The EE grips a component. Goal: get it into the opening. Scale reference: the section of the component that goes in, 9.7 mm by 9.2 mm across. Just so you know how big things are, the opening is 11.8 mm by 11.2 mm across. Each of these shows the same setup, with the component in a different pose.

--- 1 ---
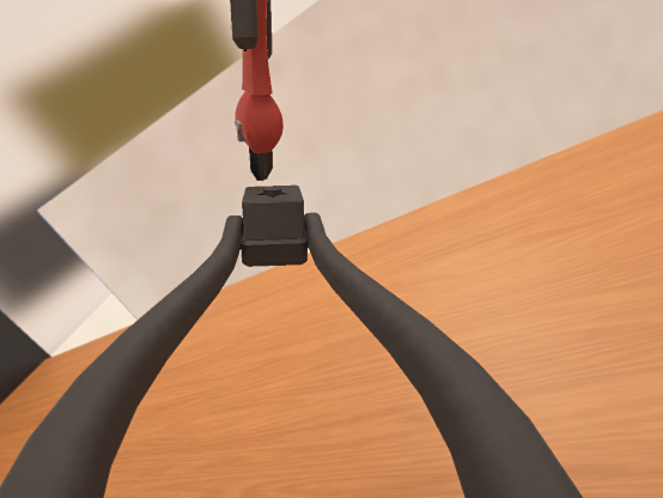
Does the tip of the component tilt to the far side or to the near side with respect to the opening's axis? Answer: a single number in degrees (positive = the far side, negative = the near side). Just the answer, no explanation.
8
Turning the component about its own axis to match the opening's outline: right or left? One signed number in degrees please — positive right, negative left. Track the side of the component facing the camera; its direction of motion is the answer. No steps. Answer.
-17
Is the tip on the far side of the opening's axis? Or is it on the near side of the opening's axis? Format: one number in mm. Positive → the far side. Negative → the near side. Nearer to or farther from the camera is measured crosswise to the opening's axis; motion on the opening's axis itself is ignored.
20.3
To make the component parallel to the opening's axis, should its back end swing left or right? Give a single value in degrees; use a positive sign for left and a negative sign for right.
0

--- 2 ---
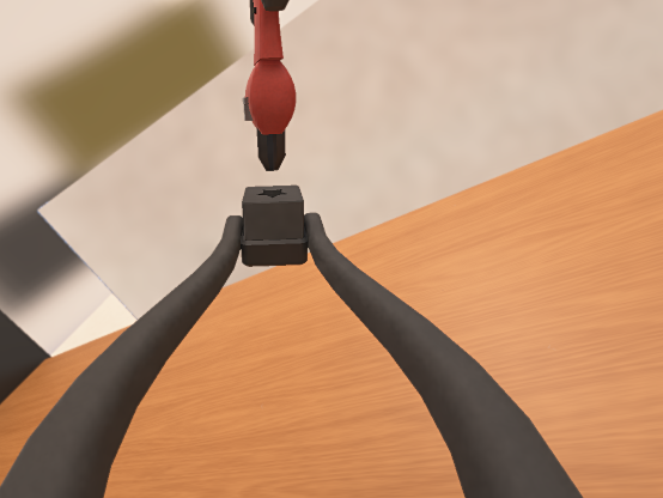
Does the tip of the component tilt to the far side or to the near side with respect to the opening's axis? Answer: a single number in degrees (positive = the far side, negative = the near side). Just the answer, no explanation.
-1
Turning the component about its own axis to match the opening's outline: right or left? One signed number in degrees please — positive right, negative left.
-9
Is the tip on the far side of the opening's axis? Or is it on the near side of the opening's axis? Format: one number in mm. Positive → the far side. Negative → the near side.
0.0
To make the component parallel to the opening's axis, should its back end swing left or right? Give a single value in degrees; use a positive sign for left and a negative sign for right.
0

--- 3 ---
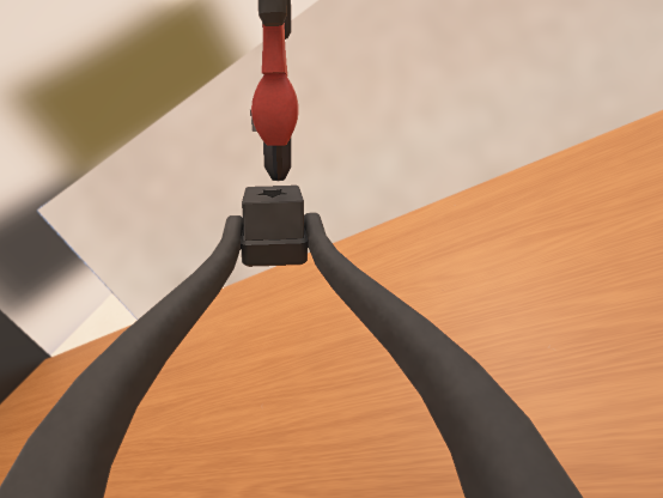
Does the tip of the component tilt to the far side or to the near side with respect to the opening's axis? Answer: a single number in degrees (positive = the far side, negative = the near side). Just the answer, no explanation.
-1
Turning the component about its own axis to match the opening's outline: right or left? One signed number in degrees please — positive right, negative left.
6
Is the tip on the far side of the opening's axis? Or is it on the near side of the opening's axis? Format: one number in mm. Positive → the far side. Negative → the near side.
0.4
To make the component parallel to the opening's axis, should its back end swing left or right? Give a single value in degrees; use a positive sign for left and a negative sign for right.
0

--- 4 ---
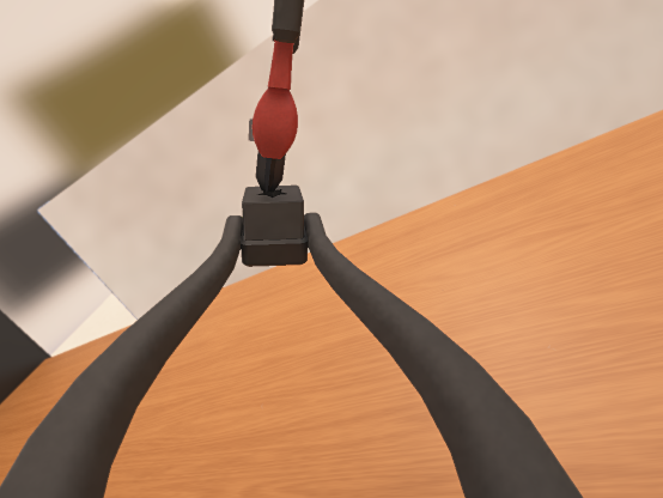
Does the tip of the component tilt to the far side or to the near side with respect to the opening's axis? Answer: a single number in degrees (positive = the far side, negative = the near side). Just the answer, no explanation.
0
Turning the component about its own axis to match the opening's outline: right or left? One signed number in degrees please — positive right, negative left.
1
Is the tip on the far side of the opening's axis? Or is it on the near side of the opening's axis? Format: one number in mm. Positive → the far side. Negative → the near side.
0.0
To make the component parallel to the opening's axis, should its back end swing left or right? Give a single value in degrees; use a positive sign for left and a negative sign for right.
8

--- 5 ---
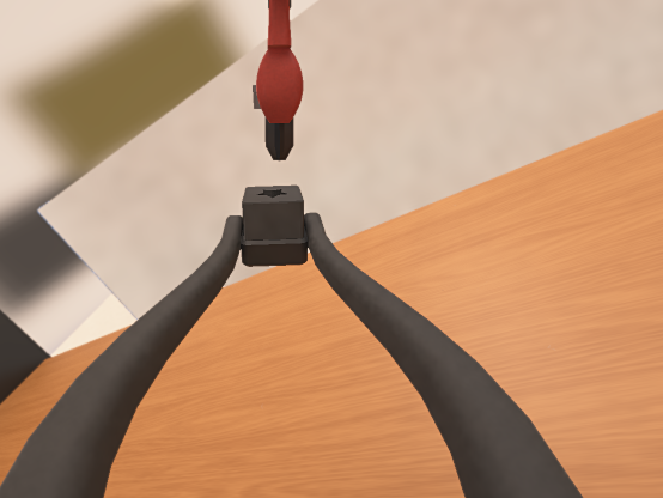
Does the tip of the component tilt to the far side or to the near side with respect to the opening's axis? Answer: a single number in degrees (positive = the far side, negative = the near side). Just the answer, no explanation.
0
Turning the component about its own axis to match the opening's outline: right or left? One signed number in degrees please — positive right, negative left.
0
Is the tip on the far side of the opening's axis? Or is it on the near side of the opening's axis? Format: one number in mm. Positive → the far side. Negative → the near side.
1.1
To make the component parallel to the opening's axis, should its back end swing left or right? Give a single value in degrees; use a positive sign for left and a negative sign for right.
1

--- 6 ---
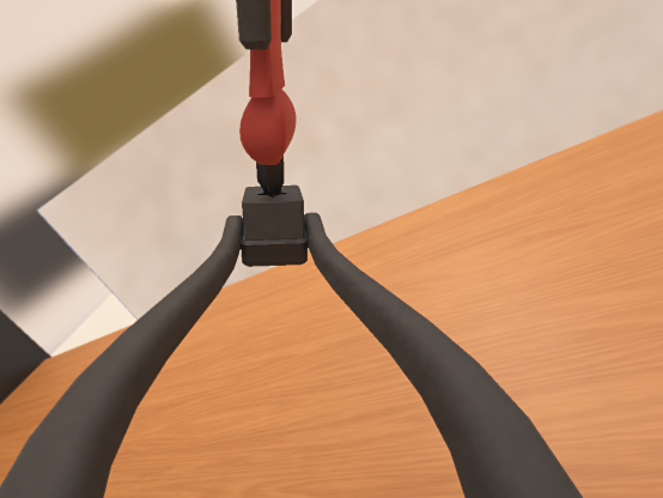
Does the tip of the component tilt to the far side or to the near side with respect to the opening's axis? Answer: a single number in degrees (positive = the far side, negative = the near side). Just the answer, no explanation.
11
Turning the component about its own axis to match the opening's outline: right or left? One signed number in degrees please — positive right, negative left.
14
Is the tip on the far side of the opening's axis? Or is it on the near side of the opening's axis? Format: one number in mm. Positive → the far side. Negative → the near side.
-1.9
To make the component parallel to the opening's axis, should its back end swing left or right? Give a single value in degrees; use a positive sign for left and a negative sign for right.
0

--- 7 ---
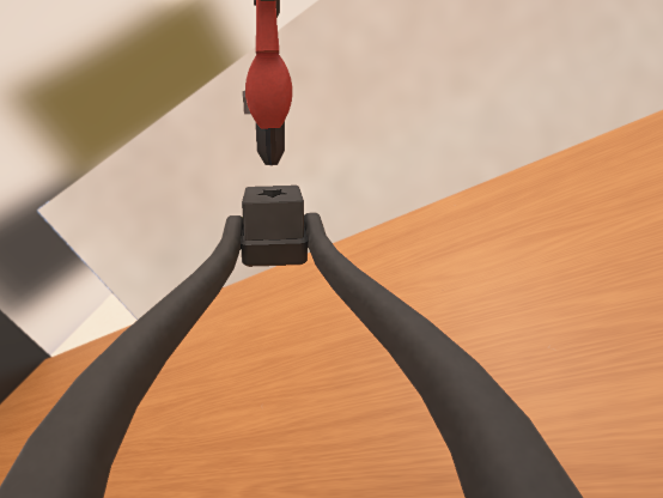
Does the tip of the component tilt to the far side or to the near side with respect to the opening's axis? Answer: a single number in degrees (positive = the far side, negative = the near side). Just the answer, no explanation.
0
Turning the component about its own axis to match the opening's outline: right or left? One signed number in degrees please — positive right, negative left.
0
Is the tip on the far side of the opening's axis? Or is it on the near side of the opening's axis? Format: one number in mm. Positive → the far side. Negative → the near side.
0.0
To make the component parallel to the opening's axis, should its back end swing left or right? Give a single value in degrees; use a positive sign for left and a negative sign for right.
0

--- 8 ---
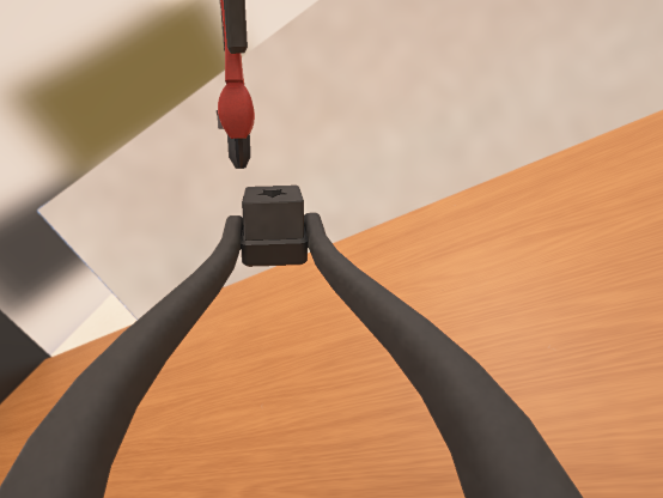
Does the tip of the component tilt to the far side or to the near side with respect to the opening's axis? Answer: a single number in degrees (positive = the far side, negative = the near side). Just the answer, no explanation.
-10
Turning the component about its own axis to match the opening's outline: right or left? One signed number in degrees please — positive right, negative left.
-1
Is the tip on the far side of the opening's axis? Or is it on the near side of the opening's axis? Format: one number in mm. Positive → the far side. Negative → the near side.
29.6
